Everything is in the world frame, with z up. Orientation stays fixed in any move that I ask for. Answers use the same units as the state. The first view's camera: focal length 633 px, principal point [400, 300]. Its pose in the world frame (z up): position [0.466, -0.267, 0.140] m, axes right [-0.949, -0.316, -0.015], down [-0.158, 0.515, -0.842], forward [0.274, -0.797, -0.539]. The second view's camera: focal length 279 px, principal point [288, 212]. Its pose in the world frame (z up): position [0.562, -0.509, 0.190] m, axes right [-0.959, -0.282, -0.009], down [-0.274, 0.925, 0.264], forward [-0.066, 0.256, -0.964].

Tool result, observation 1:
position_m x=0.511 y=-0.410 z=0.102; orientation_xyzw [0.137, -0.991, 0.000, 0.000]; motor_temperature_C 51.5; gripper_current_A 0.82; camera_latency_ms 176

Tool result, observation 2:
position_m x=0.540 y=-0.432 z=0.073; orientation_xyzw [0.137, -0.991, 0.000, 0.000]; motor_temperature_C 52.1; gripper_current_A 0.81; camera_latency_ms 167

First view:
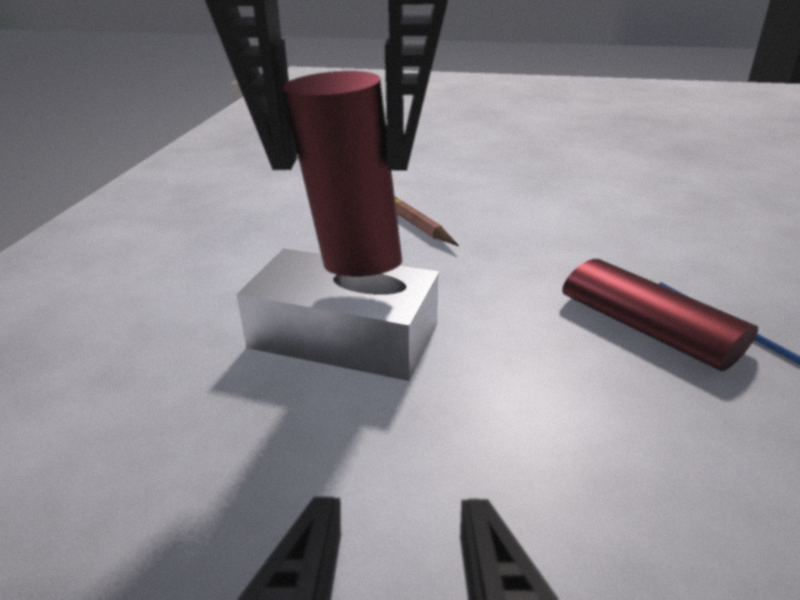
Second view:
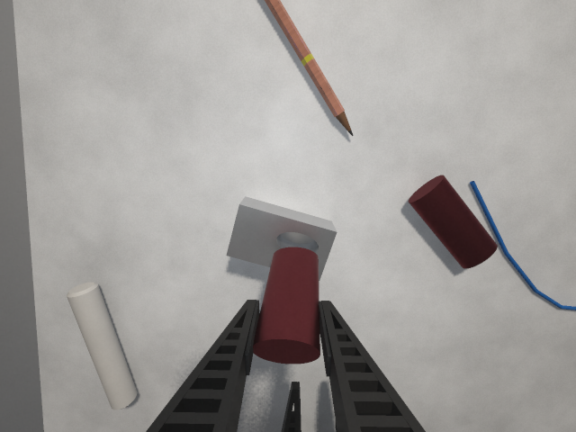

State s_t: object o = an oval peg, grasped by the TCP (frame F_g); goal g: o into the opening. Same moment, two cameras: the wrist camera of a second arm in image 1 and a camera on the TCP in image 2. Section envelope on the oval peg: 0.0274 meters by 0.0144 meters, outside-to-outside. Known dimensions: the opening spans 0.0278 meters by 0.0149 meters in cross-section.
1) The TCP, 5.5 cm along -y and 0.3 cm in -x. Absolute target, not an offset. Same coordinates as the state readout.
x=0.537 y=-0.487 z=0.073
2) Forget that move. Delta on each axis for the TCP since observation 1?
x=0.029 y=-0.022 z=-0.029
